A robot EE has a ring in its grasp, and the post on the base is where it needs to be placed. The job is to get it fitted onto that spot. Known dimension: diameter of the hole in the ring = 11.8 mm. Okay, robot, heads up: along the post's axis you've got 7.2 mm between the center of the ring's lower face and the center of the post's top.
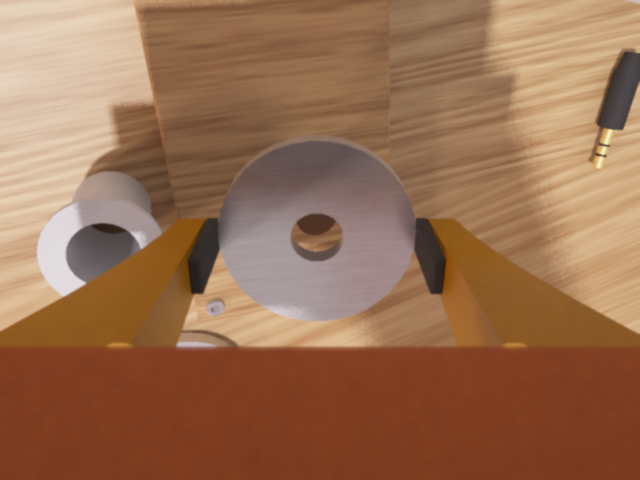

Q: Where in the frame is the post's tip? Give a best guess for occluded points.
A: [317, 215]
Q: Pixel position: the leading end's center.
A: [316, 228]
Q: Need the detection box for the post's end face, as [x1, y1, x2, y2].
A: [295, 194, 337, 235]
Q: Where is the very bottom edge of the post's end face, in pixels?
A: [317, 235]
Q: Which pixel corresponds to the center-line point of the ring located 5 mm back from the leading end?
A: [316, 237]
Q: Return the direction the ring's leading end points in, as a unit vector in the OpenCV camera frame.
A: [0.00, -0.42, 0.91]
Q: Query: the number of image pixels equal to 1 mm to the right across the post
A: 4.0
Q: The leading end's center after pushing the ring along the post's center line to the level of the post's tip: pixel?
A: [309, 216]
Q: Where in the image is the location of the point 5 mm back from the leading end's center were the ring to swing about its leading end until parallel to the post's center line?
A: [322, 237]
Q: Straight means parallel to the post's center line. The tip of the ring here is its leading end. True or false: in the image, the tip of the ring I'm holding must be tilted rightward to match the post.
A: False
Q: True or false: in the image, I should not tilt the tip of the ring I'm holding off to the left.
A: False
